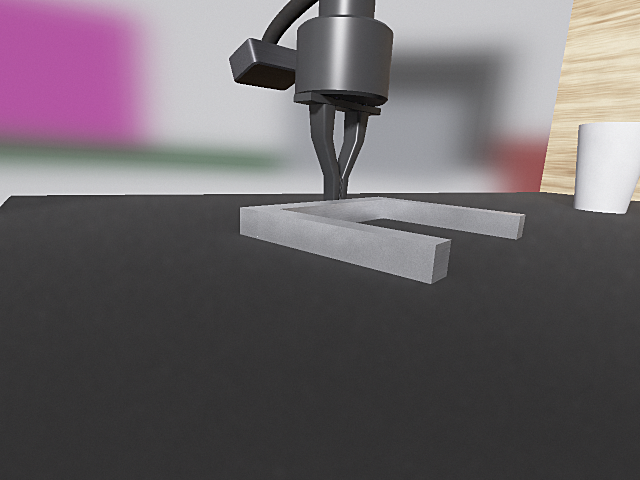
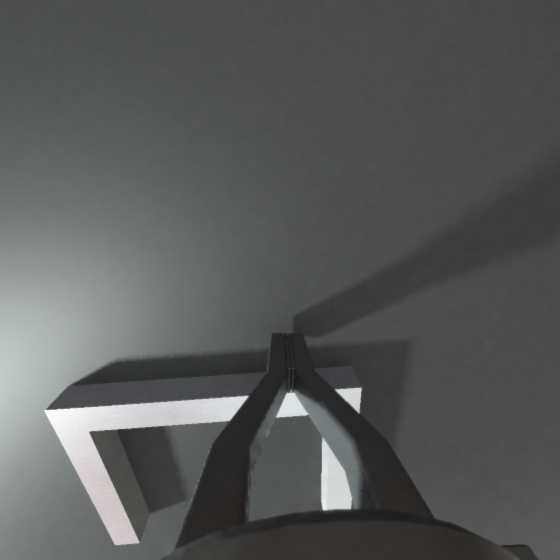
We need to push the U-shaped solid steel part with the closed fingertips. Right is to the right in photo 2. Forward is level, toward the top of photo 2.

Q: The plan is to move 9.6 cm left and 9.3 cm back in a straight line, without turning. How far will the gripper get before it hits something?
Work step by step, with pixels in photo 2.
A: Path of the gripper's tip: (286, 344) to (129, 474)
Height above the table: 0.6 cm to 0.6 cm
After 2.2 cm, a finger hits the U-shaped solid steel part at (268, 394).
Answer: About 2.2 cm
